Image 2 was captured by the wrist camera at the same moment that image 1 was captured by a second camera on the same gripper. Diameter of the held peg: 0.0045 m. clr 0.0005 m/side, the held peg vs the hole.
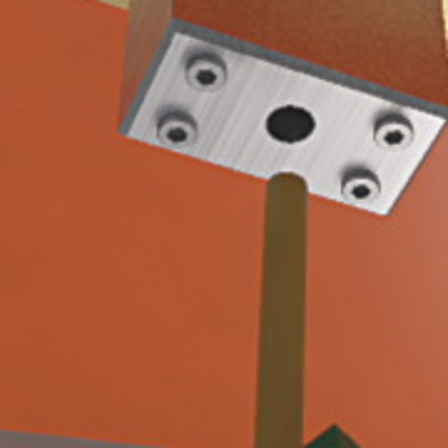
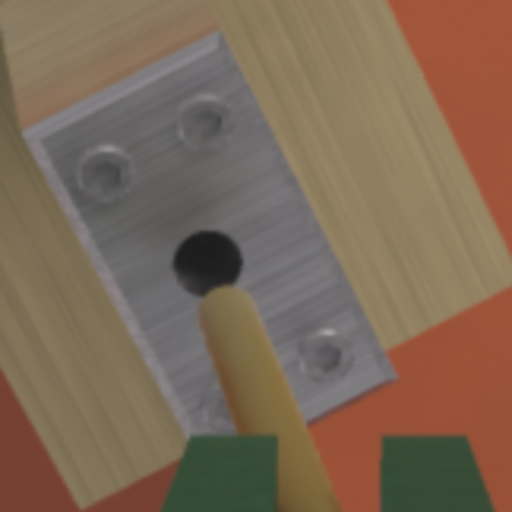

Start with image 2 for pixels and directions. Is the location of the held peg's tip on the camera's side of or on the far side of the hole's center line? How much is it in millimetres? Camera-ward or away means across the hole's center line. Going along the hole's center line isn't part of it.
Far side, 1 mm

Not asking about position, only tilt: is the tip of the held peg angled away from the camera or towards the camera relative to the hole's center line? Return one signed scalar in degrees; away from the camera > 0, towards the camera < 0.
-2

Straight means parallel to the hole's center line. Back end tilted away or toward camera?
away

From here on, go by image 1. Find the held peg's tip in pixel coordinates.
(286, 186)

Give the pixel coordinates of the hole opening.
(290, 124)

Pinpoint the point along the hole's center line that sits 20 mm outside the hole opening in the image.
(292, 256)

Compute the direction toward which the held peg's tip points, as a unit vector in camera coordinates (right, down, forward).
[0.01, -0.66, 0.75]

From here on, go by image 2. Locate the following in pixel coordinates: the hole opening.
(207, 263)

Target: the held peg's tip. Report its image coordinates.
(226, 313)

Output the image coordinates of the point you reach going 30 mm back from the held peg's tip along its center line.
(293, 485)

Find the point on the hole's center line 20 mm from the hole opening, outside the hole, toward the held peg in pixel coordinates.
(242, 352)

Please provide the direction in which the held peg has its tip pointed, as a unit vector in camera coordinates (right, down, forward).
[-0.19, -0.25, 0.95]

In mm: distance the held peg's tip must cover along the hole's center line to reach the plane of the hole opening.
10 mm

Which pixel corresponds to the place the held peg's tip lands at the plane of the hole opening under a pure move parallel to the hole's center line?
(209, 270)

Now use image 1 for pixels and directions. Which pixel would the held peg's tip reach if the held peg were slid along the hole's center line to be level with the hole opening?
(285, 122)
